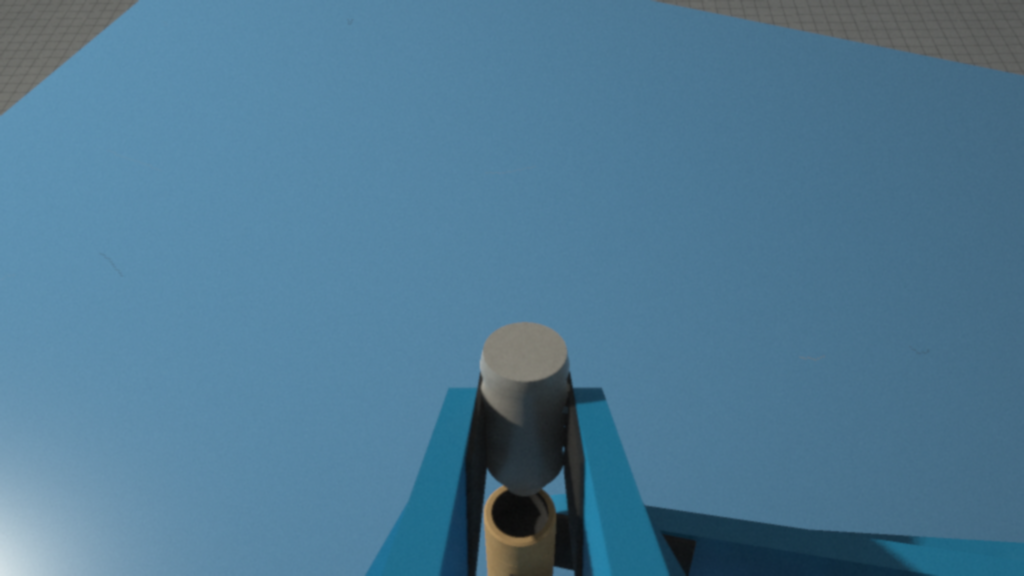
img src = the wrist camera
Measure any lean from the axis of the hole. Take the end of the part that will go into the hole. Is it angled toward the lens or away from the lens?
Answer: Toward the lens
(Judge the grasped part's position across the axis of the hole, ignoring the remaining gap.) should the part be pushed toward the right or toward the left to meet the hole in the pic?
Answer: toward the left
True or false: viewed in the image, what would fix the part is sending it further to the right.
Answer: False
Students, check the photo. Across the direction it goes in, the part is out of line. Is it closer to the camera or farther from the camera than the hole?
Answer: Farther
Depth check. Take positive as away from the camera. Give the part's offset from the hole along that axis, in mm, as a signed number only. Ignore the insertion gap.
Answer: +4.7
